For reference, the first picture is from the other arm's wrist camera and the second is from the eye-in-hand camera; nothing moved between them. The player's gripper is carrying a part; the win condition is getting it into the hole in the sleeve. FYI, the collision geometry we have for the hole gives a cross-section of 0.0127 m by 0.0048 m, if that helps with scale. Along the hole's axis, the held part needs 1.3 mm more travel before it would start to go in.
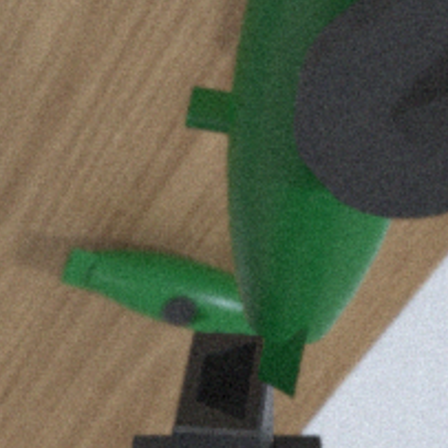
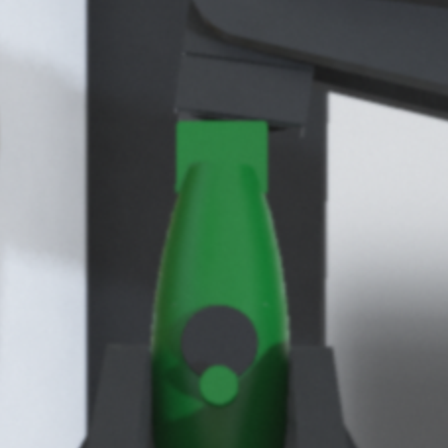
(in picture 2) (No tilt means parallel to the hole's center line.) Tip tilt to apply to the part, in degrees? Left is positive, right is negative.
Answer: -8°
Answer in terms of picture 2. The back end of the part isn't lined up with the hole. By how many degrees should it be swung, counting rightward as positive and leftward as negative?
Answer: -8°
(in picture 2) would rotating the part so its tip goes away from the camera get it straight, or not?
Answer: no
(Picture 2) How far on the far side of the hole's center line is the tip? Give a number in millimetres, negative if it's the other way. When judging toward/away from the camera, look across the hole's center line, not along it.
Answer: -4.9
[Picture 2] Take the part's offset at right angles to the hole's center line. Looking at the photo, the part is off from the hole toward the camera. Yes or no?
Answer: Yes
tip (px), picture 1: (279, 358)
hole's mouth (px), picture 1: (225, 378)
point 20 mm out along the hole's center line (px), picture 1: (223, 187)
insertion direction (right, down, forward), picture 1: [0.00, 0.78, 0.63]
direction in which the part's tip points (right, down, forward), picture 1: [-0.12, 0.67, 0.73]
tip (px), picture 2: (222, 125)
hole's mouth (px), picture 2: (239, 124)
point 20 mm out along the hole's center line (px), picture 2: (215, 284)
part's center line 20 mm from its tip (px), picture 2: (220, 289)
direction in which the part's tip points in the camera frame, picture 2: [0.01, -0.99, 0.12]
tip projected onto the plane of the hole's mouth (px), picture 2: (223, 115)
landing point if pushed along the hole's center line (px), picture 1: (279, 370)
